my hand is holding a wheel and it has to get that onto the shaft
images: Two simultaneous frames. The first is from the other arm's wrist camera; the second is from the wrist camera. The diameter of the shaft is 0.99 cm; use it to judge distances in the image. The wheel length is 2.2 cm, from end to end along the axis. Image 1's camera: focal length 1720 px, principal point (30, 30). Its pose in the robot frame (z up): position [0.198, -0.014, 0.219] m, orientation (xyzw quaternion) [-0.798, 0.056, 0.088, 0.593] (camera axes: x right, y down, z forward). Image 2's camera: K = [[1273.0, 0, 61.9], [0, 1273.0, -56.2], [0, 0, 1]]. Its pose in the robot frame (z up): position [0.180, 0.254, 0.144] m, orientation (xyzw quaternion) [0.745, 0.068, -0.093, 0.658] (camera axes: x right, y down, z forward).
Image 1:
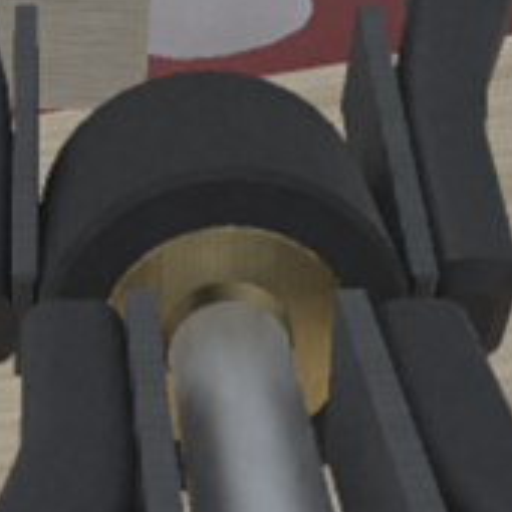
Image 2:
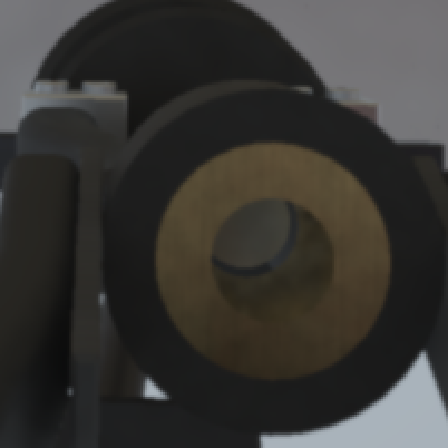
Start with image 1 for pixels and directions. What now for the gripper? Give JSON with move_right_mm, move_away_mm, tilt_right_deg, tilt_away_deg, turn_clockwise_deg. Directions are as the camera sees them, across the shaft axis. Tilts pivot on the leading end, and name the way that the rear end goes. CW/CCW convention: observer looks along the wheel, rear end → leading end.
{"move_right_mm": 0.0, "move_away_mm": 0.0, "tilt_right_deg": 0, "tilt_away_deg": 0, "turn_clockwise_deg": 0}
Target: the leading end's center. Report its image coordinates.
(226, 341)
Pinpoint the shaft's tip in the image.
(229, 355)
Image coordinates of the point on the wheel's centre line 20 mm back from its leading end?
(204, 231)
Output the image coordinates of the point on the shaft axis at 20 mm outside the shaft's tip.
(206, 241)
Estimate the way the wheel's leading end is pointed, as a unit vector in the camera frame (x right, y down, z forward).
[0.00, 0.34, -0.94]
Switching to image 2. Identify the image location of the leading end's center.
(246, 224)
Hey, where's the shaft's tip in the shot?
(244, 221)
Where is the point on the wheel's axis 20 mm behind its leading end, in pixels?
(270, 257)
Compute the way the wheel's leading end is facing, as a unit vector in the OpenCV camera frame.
[0.03, 0.07, 1.00]
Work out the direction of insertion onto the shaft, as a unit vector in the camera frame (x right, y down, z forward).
[0.03, 0.07, 1.00]
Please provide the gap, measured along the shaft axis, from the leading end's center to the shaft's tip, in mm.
2.1 mm
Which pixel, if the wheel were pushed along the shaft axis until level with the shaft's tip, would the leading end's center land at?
(244, 221)
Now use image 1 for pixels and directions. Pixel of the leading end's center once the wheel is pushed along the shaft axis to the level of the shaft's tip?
(229, 355)
